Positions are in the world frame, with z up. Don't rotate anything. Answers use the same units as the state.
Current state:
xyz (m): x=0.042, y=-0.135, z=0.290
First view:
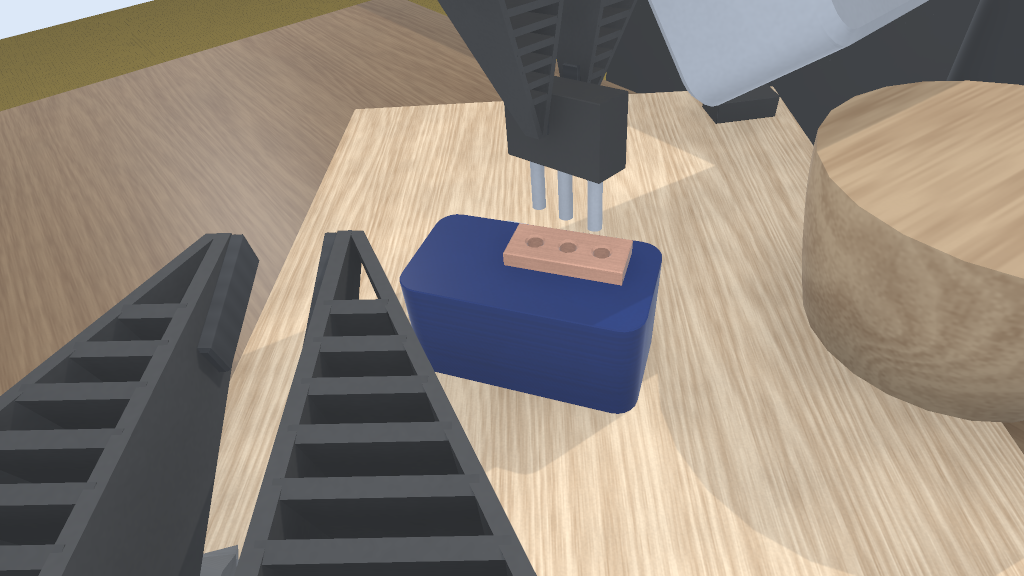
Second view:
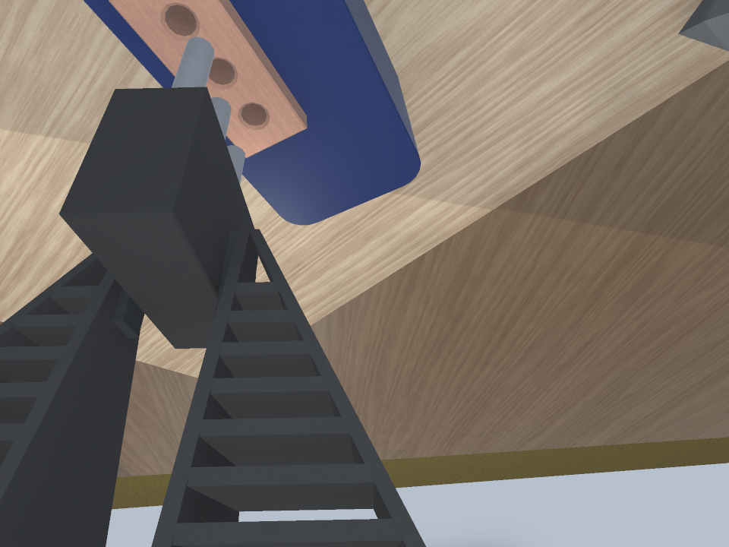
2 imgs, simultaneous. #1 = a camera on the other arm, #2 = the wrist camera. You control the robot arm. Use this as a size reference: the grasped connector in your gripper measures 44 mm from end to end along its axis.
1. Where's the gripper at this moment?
x=0.042, y=-0.135, z=0.290
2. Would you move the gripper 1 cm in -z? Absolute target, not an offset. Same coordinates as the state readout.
x=0.042, y=-0.135, z=0.280
